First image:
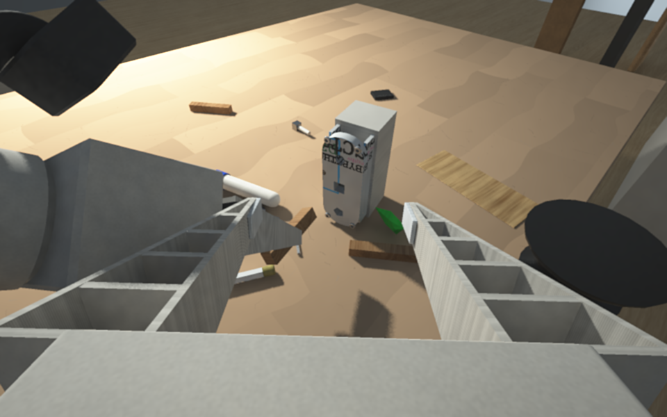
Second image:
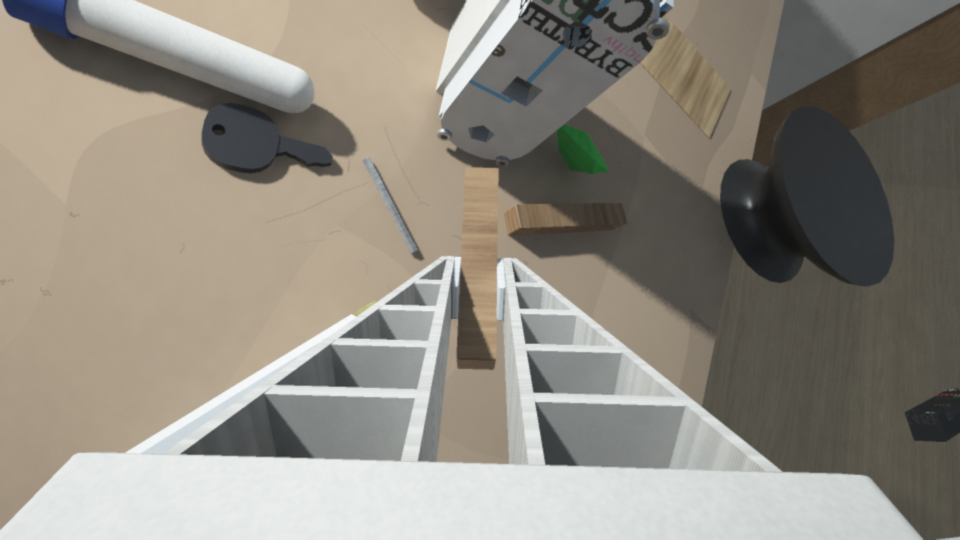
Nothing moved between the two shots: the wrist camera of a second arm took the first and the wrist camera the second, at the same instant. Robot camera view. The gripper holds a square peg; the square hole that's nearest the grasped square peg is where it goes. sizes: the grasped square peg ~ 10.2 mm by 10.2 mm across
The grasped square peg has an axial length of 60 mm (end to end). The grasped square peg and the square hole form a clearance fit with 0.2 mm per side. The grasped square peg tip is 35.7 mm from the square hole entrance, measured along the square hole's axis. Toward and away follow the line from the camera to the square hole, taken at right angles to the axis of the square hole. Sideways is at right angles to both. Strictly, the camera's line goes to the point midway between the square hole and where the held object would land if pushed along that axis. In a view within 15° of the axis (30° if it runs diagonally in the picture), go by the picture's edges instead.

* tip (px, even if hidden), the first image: (310, 212)
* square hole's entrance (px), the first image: (339, 187)
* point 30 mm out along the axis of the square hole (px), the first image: (321, 208)
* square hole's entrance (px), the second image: (521, 91)
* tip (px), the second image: (481, 176)
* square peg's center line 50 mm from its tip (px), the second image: (477, 327)
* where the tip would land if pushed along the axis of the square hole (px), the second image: (498, 87)
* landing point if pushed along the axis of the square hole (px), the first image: (331, 187)
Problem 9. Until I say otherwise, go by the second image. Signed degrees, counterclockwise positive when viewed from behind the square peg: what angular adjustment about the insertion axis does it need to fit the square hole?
-28
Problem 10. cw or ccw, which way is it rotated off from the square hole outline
ccw
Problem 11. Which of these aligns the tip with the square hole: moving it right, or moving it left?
right
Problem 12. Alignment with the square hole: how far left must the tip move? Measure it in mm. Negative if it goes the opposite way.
-8.1
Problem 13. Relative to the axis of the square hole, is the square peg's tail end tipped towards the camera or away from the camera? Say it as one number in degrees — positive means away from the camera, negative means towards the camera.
-5
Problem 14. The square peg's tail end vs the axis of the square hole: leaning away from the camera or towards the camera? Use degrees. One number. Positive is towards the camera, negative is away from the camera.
5
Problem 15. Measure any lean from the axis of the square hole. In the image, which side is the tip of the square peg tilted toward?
Left
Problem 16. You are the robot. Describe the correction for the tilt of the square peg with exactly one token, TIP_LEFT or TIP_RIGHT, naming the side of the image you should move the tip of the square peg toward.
TIP_RIGHT
